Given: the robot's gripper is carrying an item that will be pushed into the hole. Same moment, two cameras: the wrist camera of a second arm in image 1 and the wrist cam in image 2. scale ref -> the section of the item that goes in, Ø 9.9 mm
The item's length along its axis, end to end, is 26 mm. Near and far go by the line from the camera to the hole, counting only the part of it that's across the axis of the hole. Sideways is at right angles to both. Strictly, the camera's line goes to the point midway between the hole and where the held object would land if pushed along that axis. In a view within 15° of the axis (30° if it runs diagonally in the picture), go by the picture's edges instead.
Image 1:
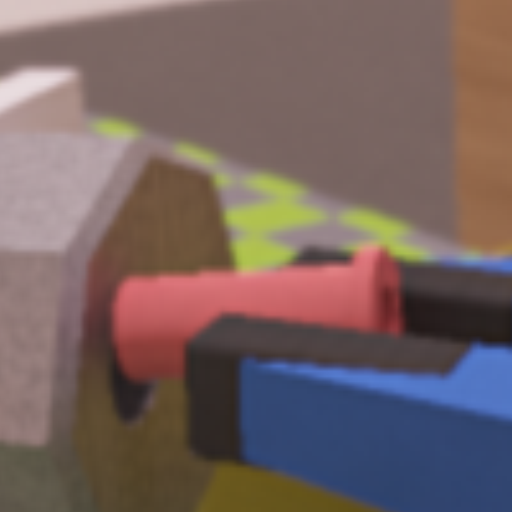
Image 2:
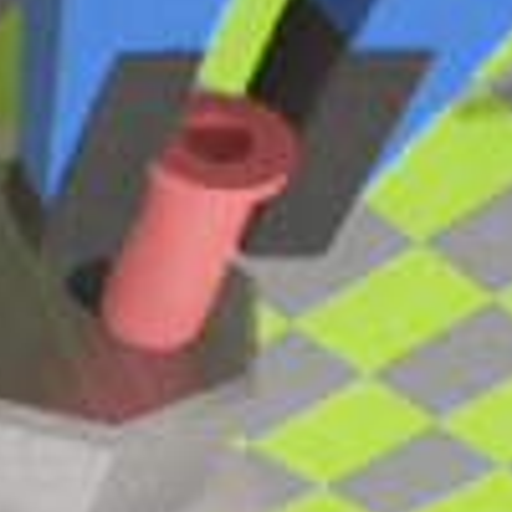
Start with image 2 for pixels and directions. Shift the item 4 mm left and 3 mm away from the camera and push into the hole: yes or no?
No. Tilt the item's back end 8° away from the camera, pivoting on its tip. Then make that move, and guide it straight in.

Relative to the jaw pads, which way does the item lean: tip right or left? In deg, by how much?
8° right
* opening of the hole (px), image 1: (135, 369)
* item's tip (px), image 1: (134, 330)
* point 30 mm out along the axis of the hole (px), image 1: (426, 397)
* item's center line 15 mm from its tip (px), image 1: (280, 322)
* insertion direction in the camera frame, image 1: [-0.92, -0.12, 0.37]
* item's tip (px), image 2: (150, 311)
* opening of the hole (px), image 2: (119, 287)
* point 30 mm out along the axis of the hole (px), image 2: (215, 59)
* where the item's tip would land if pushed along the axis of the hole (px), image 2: (147, 316)
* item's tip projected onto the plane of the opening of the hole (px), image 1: (126, 329)

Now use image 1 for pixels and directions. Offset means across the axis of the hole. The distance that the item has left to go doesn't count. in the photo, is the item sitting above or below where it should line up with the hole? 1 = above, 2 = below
1

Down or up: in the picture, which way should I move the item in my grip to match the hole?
down

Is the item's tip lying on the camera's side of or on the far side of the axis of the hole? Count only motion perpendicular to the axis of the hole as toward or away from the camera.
camera's side
